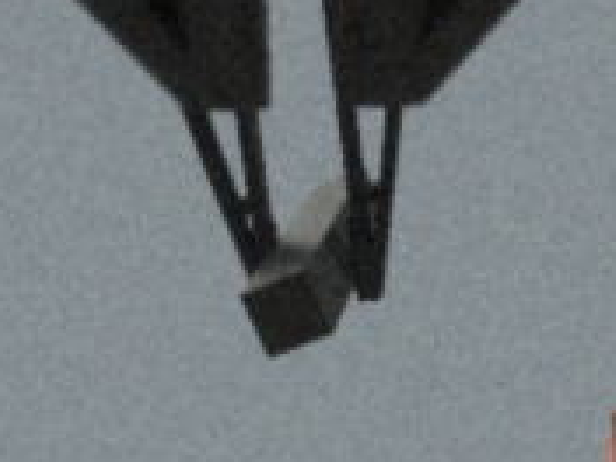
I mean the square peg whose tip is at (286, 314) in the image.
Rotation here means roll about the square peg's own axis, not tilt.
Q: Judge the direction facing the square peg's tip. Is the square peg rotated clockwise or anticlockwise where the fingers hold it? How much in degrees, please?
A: Anticlockwise, 17°
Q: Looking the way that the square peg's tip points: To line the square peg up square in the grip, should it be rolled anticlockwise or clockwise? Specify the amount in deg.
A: Anticlockwise, 17°
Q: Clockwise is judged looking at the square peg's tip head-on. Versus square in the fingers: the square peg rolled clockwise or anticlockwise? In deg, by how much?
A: Anticlockwise, 17°
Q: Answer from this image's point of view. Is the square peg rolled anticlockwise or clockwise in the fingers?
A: Anticlockwise
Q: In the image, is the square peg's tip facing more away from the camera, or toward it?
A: Toward
